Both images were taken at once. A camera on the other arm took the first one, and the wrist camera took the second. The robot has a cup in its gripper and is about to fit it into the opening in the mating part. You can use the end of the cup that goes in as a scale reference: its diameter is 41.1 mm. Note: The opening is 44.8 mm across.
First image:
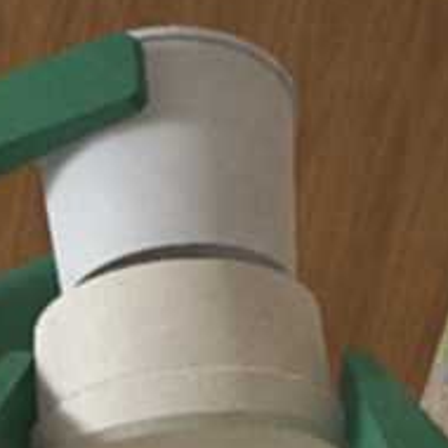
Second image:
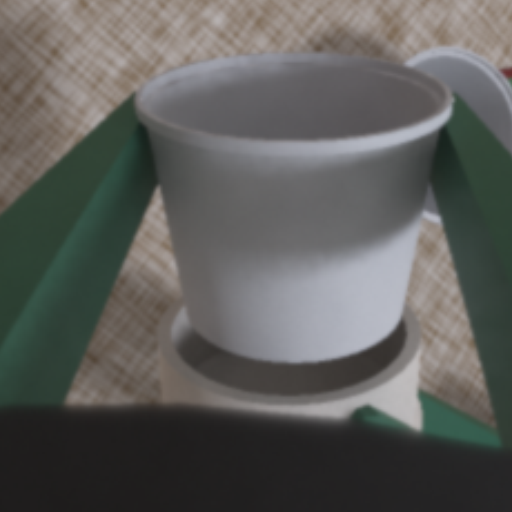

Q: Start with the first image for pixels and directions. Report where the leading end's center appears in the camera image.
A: [181, 304]
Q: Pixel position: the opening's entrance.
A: [177, 332]
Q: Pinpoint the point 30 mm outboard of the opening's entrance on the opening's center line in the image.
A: [164, 193]
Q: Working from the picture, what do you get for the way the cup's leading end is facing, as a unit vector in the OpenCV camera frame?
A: [0.10, 0.91, -0.39]
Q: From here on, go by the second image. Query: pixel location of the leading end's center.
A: [294, 302]
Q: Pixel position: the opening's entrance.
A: [289, 327]
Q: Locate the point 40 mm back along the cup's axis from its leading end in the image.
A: [293, 99]
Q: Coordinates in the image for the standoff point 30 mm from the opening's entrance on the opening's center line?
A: [289, 181]
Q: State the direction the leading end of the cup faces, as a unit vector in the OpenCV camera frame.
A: [0.00, 0.94, 0.33]
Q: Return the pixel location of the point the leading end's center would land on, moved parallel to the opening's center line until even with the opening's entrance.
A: [294, 323]
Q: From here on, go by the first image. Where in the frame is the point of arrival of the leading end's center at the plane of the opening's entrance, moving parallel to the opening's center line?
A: [183, 327]
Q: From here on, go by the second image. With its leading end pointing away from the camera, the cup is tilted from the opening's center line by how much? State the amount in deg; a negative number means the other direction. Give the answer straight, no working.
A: 0
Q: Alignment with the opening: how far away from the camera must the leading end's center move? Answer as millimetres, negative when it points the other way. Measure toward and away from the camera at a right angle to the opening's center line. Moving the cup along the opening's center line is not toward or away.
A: -1.6
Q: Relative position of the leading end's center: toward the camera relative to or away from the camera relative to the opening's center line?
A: away
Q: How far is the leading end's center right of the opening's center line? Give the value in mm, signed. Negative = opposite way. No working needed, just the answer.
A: 0.9
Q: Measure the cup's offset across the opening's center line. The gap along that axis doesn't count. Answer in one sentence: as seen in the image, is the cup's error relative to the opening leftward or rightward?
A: Its error is rightward.
